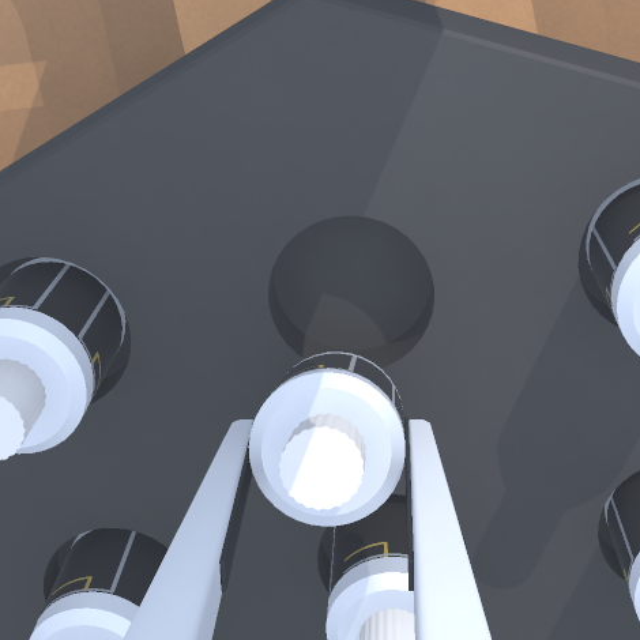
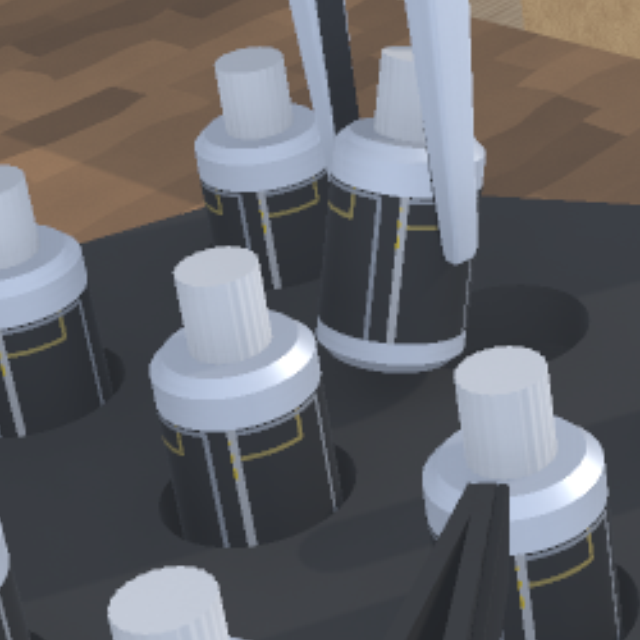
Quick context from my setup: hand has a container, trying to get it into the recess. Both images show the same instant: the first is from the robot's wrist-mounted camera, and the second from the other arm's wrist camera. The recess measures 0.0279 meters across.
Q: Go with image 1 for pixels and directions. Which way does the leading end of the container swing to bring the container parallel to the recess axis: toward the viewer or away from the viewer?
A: Toward
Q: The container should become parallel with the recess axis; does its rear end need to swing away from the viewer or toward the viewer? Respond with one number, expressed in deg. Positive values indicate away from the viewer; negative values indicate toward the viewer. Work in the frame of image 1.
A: 16
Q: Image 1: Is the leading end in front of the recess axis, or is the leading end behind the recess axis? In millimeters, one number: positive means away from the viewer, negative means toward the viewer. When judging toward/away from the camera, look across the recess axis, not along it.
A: 20.2
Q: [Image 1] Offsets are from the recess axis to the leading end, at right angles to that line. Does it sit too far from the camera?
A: Yes.
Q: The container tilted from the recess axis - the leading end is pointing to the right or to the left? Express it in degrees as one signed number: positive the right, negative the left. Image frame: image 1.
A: 2
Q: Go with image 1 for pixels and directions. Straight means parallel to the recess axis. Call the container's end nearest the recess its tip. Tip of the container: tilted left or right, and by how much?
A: Right by 2°
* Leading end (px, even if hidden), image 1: (337, 416)
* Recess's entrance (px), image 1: (351, 296)
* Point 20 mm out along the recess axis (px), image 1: (347, 340)
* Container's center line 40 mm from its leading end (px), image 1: (324, 459)
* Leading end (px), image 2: (389, 350)
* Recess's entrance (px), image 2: (502, 327)
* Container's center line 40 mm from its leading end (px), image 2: (415, 98)
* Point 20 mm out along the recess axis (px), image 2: (488, 216)
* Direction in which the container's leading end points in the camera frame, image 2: [-0.13, 0.97, 0.22]
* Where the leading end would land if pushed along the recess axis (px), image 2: (393, 374)
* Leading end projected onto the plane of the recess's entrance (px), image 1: (338, 406)
